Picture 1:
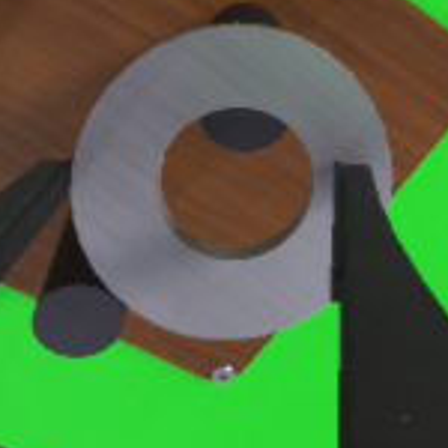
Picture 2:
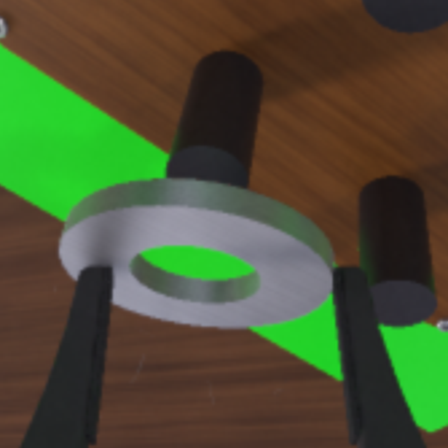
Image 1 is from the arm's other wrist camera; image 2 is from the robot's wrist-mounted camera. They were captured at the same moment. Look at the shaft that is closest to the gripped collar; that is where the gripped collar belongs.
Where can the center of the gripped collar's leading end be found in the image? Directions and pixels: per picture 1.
(237,174)

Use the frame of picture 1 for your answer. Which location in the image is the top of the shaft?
(246,110)

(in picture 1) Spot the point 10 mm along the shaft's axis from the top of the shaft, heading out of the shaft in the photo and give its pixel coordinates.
(246,134)

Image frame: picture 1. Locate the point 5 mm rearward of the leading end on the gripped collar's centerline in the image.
(236,183)

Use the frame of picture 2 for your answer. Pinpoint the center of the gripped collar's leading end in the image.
(198,251)

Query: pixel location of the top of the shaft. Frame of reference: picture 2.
(206,179)

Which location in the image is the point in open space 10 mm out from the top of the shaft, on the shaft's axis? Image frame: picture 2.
(199,210)

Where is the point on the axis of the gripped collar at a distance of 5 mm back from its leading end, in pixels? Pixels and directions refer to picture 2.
(195,273)

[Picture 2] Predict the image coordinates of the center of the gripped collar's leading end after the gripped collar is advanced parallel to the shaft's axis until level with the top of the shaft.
(214,177)

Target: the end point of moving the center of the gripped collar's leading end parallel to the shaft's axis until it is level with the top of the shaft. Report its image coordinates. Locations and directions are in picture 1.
(237,114)

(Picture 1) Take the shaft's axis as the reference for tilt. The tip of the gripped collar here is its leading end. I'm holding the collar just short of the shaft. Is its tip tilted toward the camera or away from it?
Away from the camera.

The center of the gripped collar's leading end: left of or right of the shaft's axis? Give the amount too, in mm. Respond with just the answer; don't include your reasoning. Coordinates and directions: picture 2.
Right, 1.6 mm
